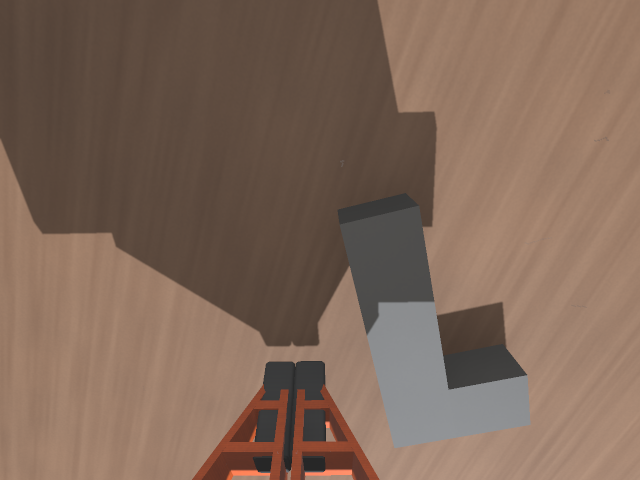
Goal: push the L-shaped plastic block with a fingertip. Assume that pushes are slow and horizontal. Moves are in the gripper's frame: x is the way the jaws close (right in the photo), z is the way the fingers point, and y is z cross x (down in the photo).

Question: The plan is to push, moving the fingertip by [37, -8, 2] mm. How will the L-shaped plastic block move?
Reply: It slides along with almost no turn.
